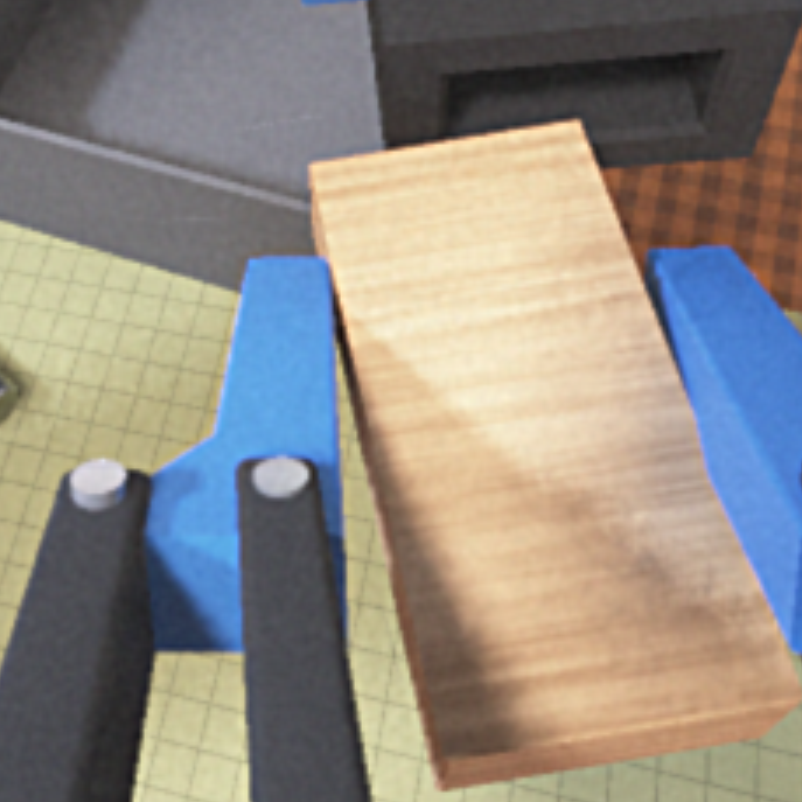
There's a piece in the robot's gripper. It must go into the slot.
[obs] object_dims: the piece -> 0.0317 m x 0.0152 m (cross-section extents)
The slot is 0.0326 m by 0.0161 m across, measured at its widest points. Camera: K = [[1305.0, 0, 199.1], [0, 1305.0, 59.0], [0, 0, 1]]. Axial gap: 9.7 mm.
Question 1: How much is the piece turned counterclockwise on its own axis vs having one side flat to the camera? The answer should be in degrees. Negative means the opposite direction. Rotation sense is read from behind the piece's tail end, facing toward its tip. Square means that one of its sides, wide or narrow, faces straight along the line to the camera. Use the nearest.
-12

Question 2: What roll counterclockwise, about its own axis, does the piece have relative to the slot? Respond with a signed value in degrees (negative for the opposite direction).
-2

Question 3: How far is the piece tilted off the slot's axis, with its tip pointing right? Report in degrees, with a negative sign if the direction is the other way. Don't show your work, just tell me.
-7

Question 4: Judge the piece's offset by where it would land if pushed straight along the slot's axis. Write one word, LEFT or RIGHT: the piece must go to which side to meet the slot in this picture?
RIGHT

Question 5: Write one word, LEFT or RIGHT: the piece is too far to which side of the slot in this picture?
LEFT
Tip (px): x=440, y=175
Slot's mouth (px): x=579, y=105
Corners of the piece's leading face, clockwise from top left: x=312, y=163, x=573, y=120, x=558, y=187, x=315, y=227
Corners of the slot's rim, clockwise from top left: x=449, y=78, x=726, y=54, x=702, y=130, x=446, y=150
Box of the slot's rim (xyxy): [446, 54, 726, 150]
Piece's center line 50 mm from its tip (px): x=567, y=602
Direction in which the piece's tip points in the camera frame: [-0.13, -0.77, 0.63]
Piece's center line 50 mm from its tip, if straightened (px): x=504, y=611
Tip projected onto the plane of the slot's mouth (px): x=430, y=110
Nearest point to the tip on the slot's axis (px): x=595, y=170
